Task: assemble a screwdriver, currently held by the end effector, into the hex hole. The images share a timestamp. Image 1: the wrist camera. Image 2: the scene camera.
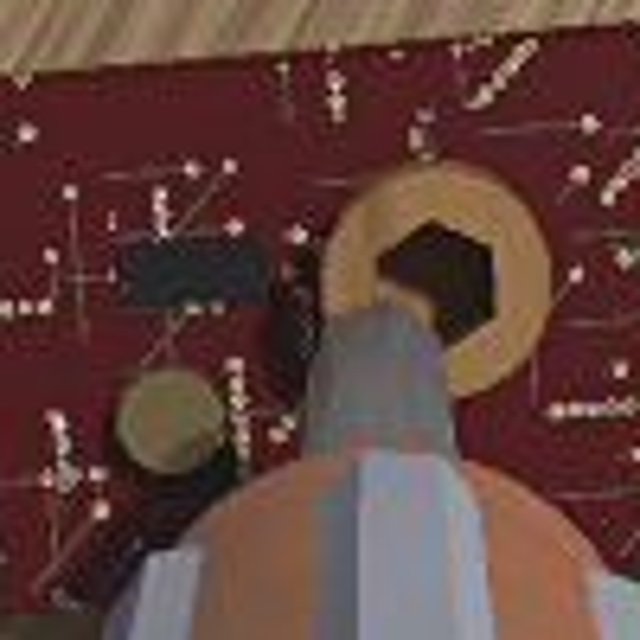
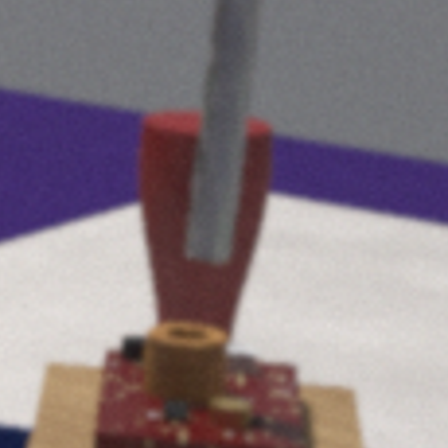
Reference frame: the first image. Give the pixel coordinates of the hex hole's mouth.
[436, 286]

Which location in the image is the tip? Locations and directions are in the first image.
[377, 360]

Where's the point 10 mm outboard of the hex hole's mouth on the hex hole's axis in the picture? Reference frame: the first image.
[437, 301]

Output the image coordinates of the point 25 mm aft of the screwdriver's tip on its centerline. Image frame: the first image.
[378, 437]

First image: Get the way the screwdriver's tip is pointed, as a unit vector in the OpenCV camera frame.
[0.01, -0.21, 0.98]

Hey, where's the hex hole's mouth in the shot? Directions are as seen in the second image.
[187, 333]

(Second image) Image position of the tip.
[207, 257]

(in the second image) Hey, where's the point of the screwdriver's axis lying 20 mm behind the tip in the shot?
[219, 155]

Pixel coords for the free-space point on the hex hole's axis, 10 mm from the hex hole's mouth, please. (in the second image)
[190, 283]

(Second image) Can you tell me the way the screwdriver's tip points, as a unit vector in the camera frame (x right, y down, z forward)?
[-0.10, 0.99, 0.13]

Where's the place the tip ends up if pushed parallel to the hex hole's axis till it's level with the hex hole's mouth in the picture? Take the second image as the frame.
[202, 340]

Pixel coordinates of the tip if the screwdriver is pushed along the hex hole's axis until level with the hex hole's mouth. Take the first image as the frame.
[378, 332]

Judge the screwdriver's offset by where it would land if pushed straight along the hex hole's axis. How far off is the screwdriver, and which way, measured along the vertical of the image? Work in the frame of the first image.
3 mm toward the bottom

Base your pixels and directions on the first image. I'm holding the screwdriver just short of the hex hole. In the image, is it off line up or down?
down

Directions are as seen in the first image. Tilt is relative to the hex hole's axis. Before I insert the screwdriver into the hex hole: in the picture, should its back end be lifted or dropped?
Lifted

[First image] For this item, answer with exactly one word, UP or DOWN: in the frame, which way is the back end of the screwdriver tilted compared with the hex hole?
DOWN

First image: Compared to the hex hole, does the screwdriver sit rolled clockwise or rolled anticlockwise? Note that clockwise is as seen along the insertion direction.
clockwise

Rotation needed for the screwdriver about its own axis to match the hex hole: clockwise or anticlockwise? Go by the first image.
anticlockwise
